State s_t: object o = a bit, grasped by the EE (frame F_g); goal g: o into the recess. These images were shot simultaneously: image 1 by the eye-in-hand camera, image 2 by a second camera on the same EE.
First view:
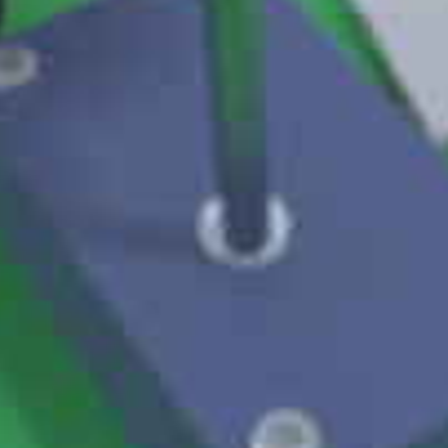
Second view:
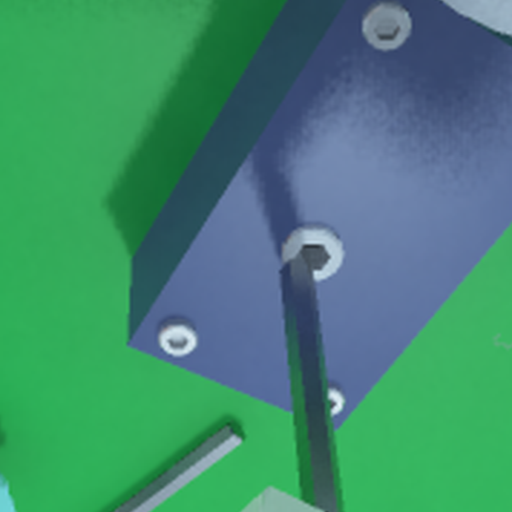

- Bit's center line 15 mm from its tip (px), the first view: [239, 130]
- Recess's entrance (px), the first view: [243, 221]
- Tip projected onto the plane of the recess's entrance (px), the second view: [296, 267]
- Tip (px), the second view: [296, 270]
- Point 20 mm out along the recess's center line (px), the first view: [234, 73]
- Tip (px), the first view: [247, 239]
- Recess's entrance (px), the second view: [313, 257]
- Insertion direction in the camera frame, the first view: [0.04, 0.78, 0.63]
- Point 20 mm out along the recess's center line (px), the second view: [325, 349]
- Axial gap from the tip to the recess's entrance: 1 mm
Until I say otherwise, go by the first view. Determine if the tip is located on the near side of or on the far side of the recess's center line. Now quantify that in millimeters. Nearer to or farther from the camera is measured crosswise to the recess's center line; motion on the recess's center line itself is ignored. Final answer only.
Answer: 3 mm to the near side
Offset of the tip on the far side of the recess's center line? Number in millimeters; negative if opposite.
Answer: -3
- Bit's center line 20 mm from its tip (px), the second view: [306, 363]
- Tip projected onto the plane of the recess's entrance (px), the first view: [247, 244]
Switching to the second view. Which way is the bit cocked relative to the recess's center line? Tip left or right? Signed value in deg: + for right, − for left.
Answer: 0
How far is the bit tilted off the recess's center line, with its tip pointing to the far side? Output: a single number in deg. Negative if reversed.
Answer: 0
